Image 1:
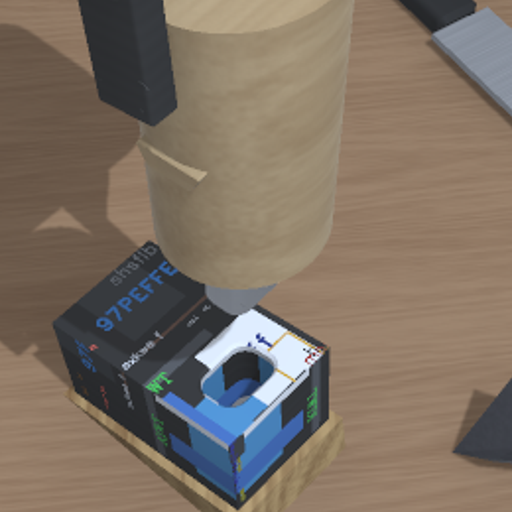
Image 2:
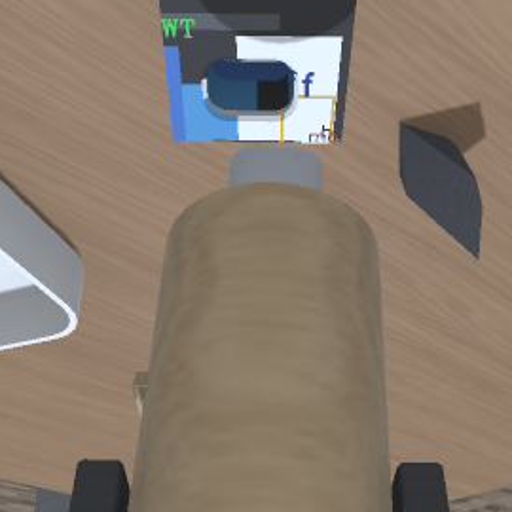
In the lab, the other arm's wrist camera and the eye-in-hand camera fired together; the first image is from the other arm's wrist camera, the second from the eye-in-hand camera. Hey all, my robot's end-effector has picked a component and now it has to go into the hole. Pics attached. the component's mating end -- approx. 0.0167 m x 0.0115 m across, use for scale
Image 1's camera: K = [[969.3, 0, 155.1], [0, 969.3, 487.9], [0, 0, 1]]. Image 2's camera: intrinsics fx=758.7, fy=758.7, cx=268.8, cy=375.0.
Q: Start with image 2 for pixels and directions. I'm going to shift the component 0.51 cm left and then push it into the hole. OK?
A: No. Tilt the component's back end 5° to the near side, pivoting on its tip. Then make that move, and slide it straight in.

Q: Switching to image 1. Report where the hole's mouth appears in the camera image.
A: (237, 373)

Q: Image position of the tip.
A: (243, 285)

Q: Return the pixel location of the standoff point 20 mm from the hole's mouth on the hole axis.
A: (231, 318)

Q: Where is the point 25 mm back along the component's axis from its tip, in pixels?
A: (242, 204)

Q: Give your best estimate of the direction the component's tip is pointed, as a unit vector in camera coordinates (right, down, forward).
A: [0.09, 0.45, 0.89]

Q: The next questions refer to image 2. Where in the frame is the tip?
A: (276, 171)

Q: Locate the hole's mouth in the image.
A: (250, 90)

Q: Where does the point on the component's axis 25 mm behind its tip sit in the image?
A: (271, 277)

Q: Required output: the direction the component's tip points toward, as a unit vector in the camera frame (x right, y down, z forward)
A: [0.04, -0.85, 0.53]

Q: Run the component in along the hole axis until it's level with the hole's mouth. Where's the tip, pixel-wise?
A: (275, 89)

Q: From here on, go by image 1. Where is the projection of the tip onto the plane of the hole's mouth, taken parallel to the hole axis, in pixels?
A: (250, 359)
